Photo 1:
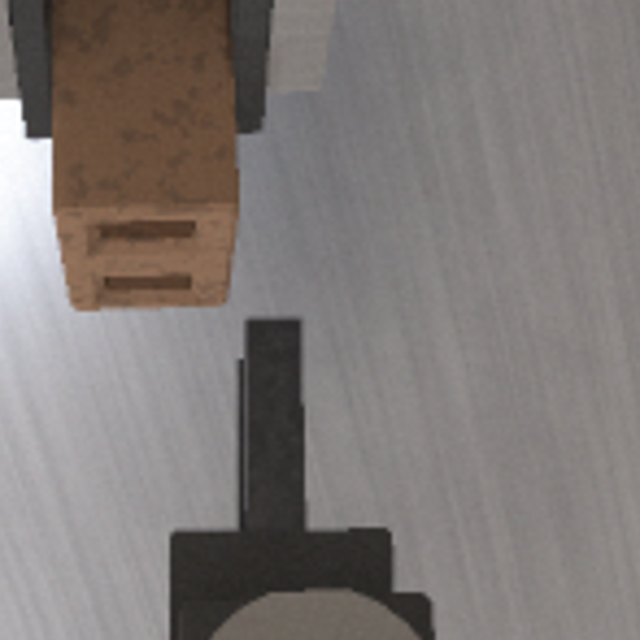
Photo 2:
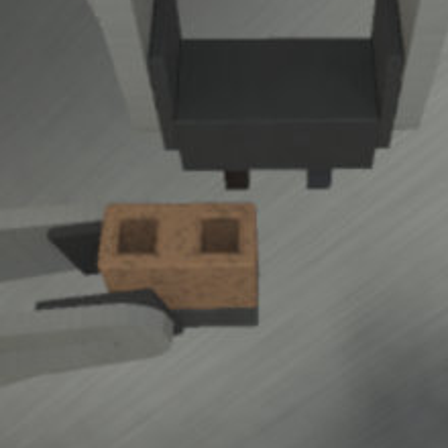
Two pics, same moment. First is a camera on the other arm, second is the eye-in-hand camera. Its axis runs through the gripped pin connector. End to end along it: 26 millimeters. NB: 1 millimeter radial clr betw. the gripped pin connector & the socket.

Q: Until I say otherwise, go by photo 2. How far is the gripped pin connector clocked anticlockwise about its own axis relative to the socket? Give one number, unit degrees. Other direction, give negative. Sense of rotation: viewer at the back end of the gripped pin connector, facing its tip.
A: 0

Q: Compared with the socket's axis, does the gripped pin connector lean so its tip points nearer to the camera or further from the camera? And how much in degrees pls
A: 2° further

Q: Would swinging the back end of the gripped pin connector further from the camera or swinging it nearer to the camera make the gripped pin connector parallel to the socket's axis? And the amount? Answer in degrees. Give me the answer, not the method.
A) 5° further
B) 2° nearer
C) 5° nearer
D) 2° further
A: D

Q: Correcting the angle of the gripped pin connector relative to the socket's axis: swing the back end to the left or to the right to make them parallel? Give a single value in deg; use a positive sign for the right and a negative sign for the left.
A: 0

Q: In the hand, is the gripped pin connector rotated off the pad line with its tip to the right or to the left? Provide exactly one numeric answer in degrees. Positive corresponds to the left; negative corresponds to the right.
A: 0

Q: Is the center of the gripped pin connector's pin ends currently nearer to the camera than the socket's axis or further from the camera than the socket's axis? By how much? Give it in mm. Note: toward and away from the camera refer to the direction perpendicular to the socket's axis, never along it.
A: 6.2 mm further

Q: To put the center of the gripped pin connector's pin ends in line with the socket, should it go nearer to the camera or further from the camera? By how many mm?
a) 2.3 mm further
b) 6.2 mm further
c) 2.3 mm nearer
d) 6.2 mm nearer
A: d
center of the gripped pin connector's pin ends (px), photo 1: [267, 345]
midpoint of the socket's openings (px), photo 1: [148, 265]
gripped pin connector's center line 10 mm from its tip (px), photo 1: [269, 495]
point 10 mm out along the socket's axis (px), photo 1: [152, 430]
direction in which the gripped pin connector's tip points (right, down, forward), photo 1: [-0.01, -0.92, 0.40]
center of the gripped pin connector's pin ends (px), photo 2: [278, 178]
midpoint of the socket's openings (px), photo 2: [178, 233]
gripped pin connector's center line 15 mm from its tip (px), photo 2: [277, 124]
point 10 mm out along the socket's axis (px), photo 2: [171, 198]
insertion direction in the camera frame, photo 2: [-0.01, 0.60, 0.80]
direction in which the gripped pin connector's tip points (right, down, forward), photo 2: [-0.01, 0.57, 0.82]
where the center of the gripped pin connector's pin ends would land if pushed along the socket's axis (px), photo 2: [278, 185]
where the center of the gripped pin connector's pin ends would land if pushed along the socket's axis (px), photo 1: [265, 317]
